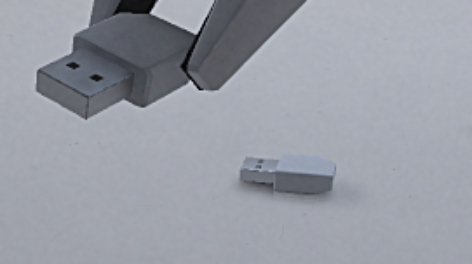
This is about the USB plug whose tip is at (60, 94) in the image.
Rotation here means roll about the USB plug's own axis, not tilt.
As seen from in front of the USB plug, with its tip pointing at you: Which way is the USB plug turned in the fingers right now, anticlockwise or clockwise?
Clockwise

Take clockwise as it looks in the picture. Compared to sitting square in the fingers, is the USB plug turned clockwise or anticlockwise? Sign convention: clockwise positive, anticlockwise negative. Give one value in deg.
13.1

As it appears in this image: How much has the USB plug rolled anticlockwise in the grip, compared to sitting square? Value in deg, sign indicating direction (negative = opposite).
-13.1
